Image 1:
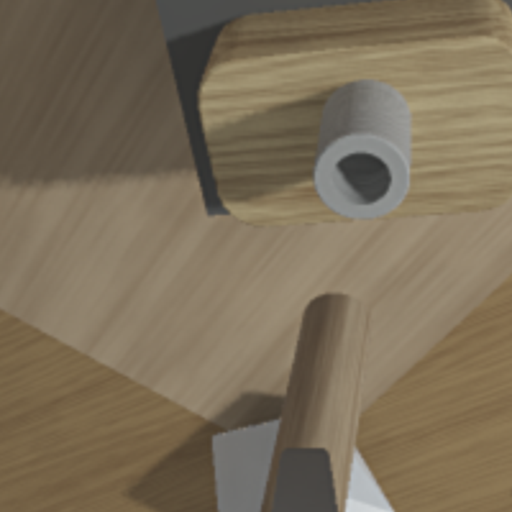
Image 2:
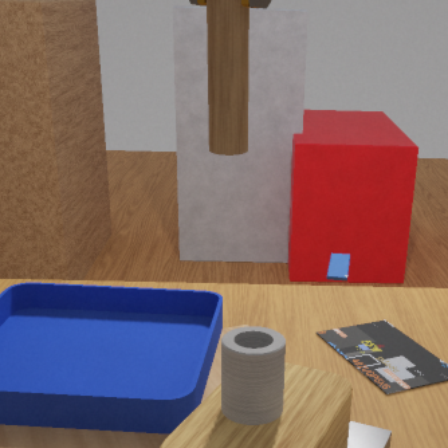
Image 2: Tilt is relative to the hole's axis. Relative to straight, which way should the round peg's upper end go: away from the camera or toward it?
Its upper end should go away from the camera.
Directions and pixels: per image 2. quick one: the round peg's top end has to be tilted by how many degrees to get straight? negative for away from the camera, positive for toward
-3°
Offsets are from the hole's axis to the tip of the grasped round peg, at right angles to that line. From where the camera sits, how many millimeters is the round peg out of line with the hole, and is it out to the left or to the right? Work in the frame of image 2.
7.5 mm, to the left
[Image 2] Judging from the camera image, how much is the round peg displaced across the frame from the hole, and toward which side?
7.5 mm toward the left
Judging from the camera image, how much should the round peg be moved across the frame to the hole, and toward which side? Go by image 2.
7.5 mm toward the right
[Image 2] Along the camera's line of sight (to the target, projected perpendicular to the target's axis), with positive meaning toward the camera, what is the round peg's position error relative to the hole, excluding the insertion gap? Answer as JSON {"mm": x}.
{"mm": -3.1}
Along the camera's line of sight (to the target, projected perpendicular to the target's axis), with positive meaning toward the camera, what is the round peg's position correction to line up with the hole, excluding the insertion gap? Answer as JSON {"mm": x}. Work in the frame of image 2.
{"mm": 3.1}
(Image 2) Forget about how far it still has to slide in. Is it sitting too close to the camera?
No
